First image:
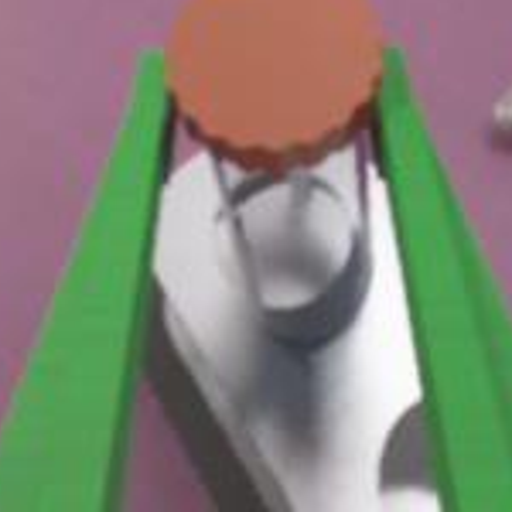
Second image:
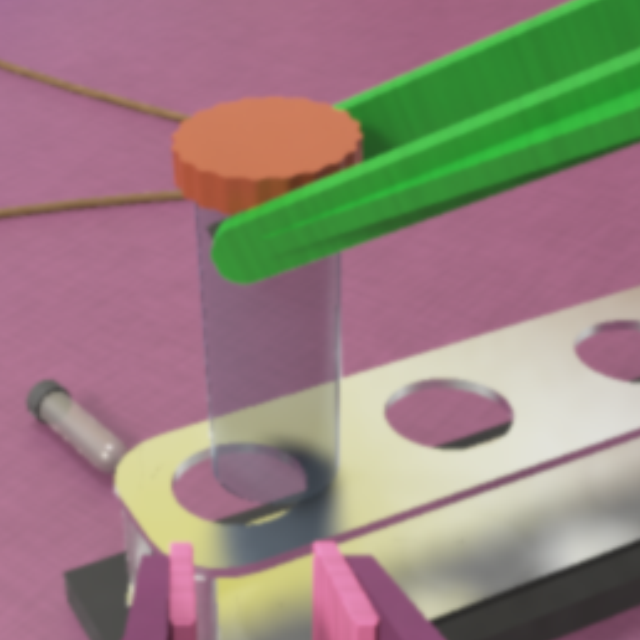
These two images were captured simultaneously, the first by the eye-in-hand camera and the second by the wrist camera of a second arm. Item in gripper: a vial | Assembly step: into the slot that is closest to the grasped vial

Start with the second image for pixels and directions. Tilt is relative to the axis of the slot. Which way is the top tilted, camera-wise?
Toward the camera.
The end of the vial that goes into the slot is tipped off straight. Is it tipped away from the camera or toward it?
away
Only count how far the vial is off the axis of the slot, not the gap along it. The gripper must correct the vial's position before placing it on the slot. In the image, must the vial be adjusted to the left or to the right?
To the left
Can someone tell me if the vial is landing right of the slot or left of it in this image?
It's landing right of it.
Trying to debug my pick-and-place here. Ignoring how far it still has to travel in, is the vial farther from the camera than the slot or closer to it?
Farther
